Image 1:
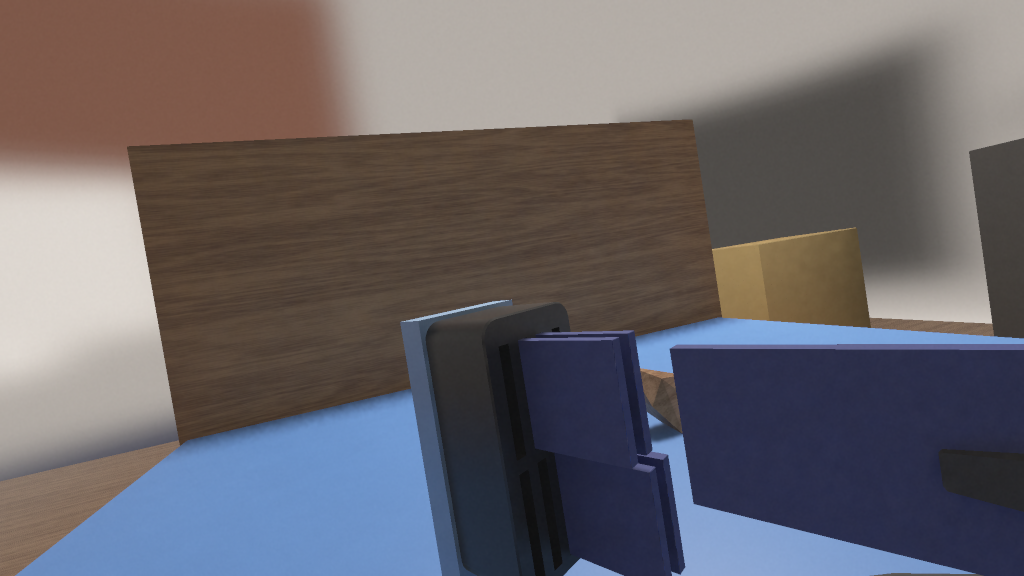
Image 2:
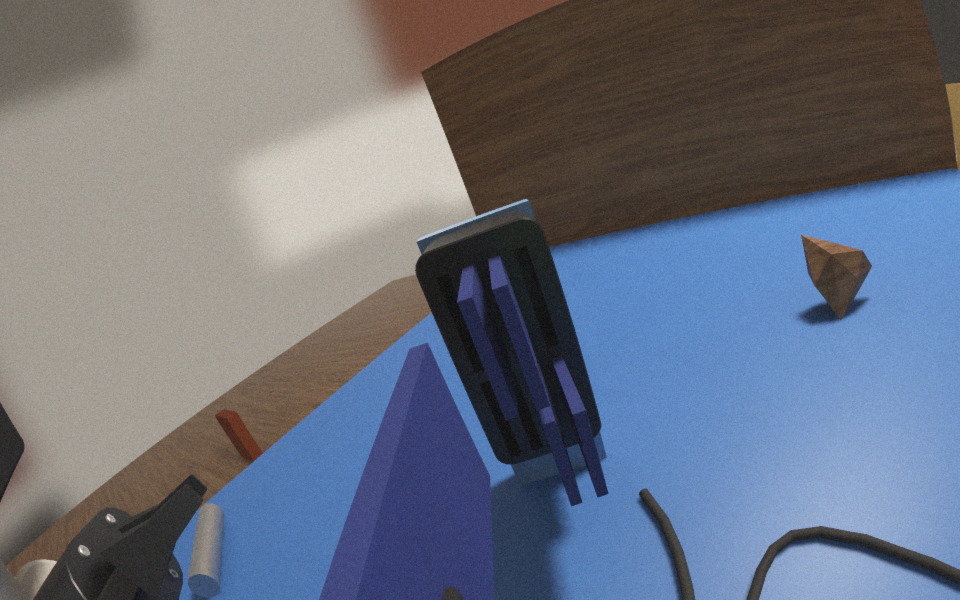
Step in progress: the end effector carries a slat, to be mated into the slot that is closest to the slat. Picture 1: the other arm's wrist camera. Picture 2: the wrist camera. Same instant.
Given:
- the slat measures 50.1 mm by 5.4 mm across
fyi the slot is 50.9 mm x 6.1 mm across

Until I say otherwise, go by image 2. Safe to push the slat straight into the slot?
Yes. It's lined up and straight, so guide it straight in.
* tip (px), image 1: (684, 423)
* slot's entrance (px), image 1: (512, 401)
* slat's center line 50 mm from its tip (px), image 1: (885, 448)
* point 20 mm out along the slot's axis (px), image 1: (547, 406)
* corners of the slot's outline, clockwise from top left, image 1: (498, 346), (508, 343), (526, 455), (516, 461)
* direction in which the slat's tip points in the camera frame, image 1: [-0.73, 0.10, 0.68]
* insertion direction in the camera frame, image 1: [-0.73, 0.10, 0.68]
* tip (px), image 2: (452, 418)
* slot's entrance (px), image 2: (462, 325)
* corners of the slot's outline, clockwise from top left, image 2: (436, 278), (448, 273), (487, 369), (475, 372)
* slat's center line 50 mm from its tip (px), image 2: (439, 554)
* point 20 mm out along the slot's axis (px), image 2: (460, 342)
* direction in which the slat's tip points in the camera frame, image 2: [0.00, -0.29, 0.96]
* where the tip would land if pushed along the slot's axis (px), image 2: (462, 325)
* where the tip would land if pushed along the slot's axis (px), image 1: (512, 401)
